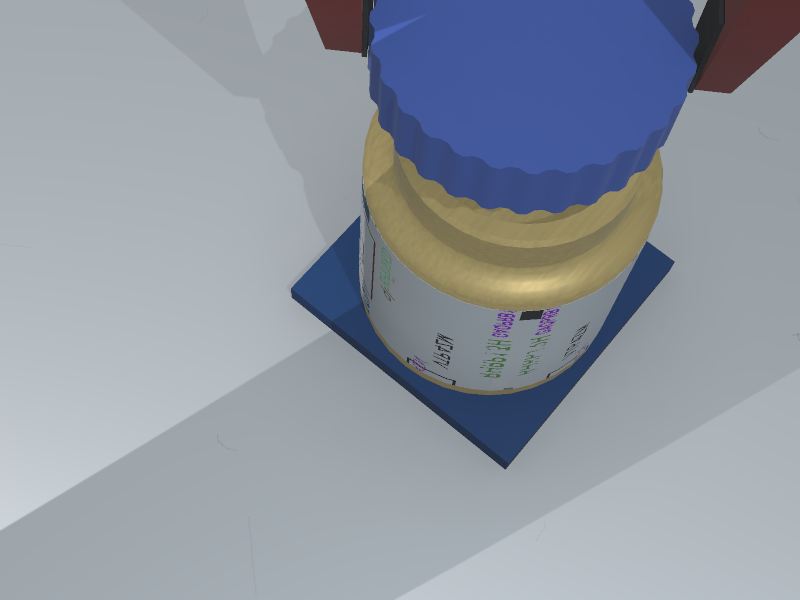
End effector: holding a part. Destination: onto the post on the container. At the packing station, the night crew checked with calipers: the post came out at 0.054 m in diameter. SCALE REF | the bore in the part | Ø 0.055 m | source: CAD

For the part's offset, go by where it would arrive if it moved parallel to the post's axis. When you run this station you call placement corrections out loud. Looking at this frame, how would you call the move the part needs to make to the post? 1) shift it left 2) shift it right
2
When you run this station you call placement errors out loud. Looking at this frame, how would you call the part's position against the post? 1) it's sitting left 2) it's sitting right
1
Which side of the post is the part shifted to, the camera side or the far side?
The camera side, 1.8 mm.
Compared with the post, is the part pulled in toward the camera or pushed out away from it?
Pulled in
